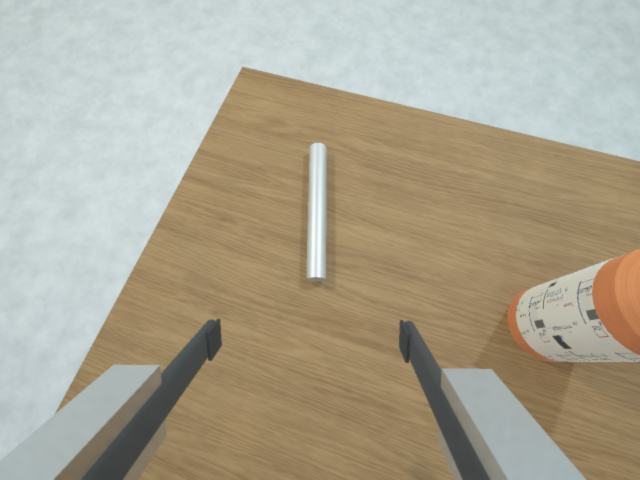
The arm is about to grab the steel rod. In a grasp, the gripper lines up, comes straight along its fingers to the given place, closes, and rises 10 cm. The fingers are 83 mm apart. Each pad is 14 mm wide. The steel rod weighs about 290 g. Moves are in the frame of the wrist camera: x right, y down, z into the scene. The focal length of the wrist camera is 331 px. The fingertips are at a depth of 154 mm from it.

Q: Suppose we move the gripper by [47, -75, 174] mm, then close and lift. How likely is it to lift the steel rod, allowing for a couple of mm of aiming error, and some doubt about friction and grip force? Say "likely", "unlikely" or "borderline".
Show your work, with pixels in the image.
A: Open fingertips: [320, 207] and [404, 207]
Their height above the table: 10 mm
Way in: a finger hits the steel rod at [318, 215].
Answer: unlikely

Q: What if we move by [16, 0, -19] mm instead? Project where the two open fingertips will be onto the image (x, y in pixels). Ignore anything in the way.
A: [245, 345] and [449, 347]

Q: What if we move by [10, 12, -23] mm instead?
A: [230, 376] and [439, 379]
